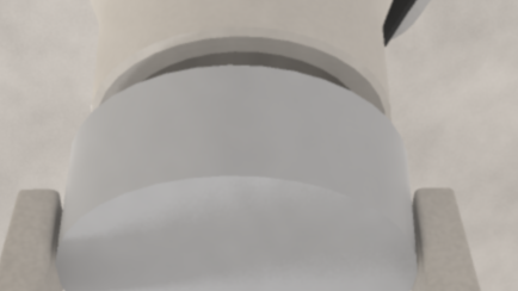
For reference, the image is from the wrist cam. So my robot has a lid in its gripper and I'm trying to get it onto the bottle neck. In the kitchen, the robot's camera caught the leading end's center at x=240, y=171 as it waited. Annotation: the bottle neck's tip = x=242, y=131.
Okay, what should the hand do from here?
It's lined up and straight, so slide it straight on.
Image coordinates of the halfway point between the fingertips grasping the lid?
x=238, y=220
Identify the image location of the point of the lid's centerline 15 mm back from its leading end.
x=238, y=263
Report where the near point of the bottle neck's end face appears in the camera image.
x=242, y=36
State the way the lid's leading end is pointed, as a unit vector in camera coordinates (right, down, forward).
[-0.02, -0.80, 0.60]
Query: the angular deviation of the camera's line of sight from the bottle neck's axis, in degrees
54 degrees
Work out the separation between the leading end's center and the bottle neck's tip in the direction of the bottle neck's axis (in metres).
0.007 m
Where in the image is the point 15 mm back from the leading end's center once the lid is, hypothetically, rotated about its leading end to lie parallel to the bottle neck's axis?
x=240, y=263
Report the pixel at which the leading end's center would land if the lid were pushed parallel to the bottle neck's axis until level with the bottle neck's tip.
x=240, y=131
